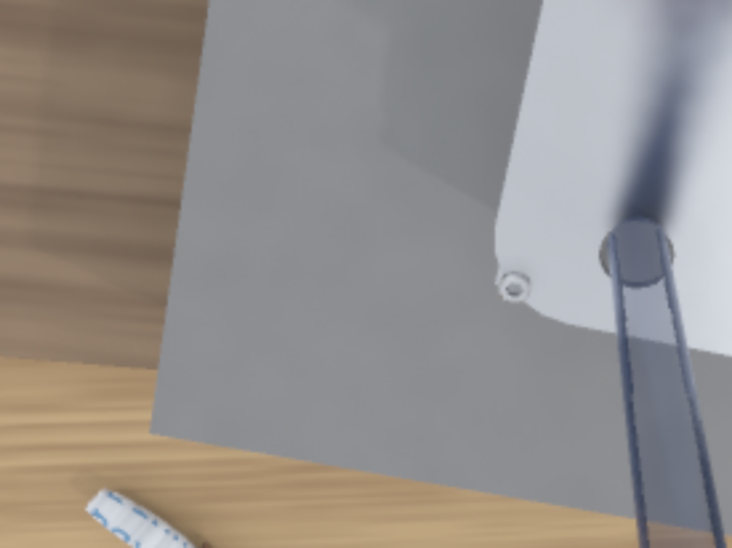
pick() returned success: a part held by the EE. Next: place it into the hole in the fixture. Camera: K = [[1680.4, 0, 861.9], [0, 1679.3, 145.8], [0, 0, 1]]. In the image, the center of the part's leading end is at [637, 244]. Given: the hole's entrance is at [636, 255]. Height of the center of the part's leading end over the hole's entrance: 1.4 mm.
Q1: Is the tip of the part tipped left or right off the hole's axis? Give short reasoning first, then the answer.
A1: Tip at [637, 244]
50 mm back along its center line: [656, 371]
If it were straight, that would be at [624, 390]
The difference has a component of 29.8 px right
At about 6.85 px/mm, that's 29.8 / 6.85 = 4.4 mm
Its tail end leans asin(4.4 / 50) = 5° that way, so its tip points left
Final answer: left
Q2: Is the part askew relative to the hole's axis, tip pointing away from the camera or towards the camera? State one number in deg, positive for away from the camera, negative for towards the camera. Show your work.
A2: Tip at [637, 244]
50 mm back along its center line: [656, 371]
If it were straight, that would be at [624, 390]
The difference has a component of 19.9 px towards the camera
At about 5.95 px/mm, that's 19.9 / 5.95 = 3.3 mm
Its tail end leans asin(3.3 / 50) = 4° that way, so its tip points away from the camera
Final answer: +4
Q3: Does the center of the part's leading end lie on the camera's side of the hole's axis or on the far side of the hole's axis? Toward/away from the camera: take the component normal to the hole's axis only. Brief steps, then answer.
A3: Tip at [637, 244], hole at [636, 255]
Gap along the axis ≈ 1.4 mm
Pushed straight in, it lands at [637, 241]
Its miss has a component of 14.0 px towards the camera
Scale that way ≈ 5.14 px/mm
Offset = 14.0 / 5.14 = 2.7 mm
Final answer: camera's side
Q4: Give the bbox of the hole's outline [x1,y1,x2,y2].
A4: [599, 221, 674, 288]
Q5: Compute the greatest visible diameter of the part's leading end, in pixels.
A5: 60
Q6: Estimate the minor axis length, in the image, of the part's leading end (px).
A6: 55
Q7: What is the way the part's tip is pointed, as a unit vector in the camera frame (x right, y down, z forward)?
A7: [-0.18, -0.32, 0.93]
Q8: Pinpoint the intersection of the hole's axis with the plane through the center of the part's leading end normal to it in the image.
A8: [636, 258]
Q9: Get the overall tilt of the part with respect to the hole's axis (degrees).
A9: 6
